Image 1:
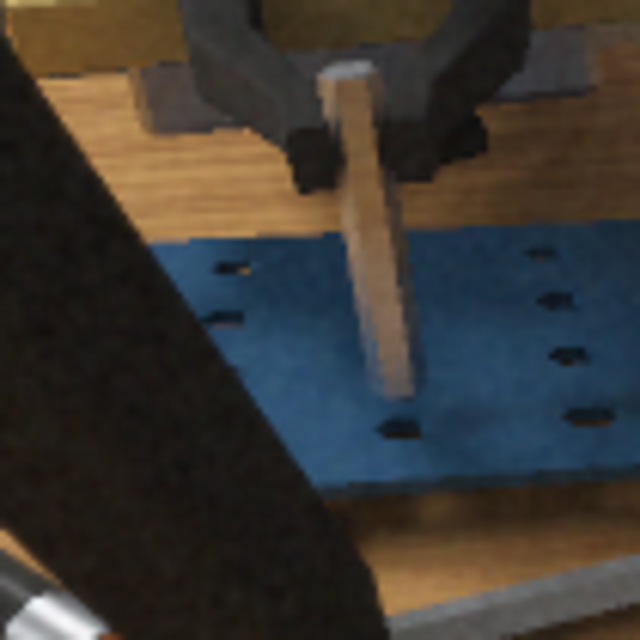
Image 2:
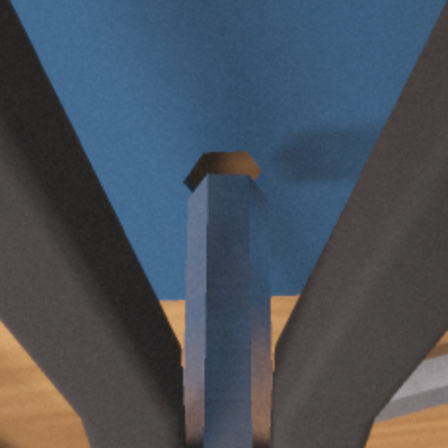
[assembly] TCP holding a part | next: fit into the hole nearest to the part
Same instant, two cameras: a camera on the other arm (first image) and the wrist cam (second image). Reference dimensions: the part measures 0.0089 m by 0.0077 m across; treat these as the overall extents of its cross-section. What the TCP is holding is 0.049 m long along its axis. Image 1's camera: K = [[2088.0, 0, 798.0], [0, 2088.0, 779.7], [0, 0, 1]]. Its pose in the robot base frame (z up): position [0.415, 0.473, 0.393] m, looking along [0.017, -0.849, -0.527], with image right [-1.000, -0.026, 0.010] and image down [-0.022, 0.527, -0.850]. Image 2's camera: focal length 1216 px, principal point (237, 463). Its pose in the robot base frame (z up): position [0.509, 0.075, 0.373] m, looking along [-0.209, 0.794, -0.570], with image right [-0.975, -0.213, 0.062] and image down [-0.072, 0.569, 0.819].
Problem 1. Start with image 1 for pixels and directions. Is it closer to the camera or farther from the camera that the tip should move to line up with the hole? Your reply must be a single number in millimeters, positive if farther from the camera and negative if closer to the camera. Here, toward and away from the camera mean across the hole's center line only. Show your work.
Image 1: tip at (400, 391), hole at (403, 428)
Image 2: tip at (228, 196), hole at (225, 180)
Let g be the gap along the axis, d the offset away from image 1's camera, and s the offset to the right in image 1
s ≈ 0.1 mm
In image 1 it looks 5.7 mm out along the axis: 0.93 g + 0.37 d = 5.7
In image 2 it looks 1.8 mm out along the axis: 0.67 g - 0.74 d + 0.03 s = 1.8
Solving: g = 5.2 mm, d = 2.3 mm
=> -2.3
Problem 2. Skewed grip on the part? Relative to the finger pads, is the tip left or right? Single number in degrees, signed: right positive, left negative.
0
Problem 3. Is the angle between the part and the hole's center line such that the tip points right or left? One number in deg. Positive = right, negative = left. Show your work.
Tip at (400, 391)
30 mm back along its center line: (369, 201)
If it were straight, that would be at (381, 199)
The difference has a component of 12.0 px left
At about 6.87 px/mm, that's 12.0 / 6.87 = 1.7 mm
Its tail end leans asin(1.7 / 30) = 3° that way, so its tip points right
=> 3
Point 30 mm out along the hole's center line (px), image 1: (385, 238)
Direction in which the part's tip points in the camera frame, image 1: [0.04, 0.83, 0.55]
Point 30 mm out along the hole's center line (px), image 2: (241, 384)
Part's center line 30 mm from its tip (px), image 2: (227, 414)
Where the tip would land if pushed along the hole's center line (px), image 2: (225, 164)
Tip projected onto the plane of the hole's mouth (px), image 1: (403, 422)
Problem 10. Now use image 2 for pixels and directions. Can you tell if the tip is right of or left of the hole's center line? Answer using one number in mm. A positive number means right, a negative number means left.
0.2
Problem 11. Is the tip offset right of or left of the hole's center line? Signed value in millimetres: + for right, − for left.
0.2
